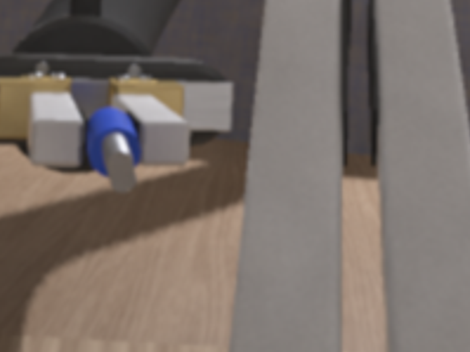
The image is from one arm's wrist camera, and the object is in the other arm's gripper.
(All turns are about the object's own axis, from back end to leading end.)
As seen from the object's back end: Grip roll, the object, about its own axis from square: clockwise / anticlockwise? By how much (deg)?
clockwise, 15°
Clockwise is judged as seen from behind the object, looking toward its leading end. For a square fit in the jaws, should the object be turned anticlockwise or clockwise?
anticlockwise
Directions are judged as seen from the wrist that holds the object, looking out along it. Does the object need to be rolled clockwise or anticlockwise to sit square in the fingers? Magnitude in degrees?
anticlockwise, 15°
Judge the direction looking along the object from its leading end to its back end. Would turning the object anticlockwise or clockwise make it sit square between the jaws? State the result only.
clockwise
